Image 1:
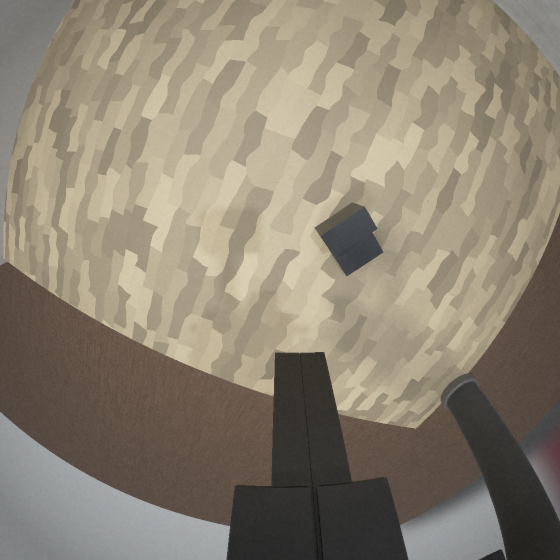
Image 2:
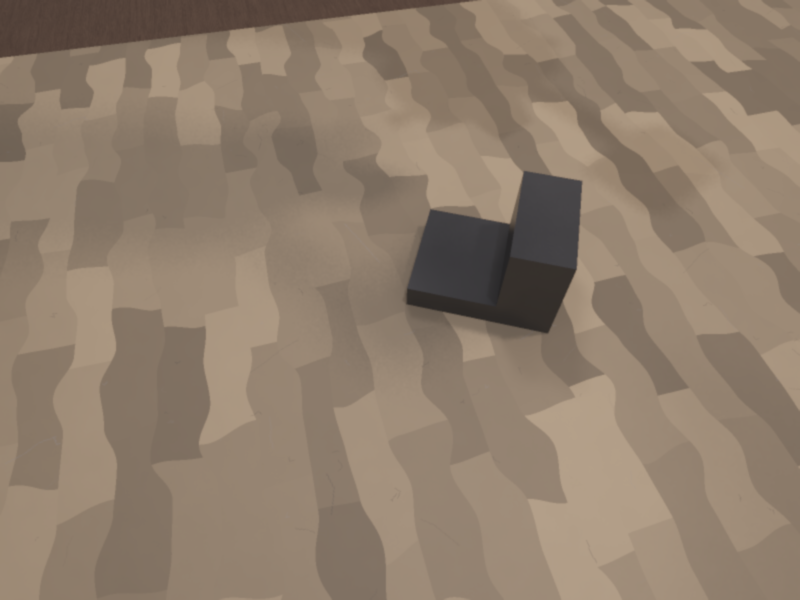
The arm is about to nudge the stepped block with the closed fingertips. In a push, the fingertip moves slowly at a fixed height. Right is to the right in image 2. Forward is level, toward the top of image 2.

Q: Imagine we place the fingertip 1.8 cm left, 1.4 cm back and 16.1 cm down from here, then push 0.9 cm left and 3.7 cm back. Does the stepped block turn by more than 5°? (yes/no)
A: no
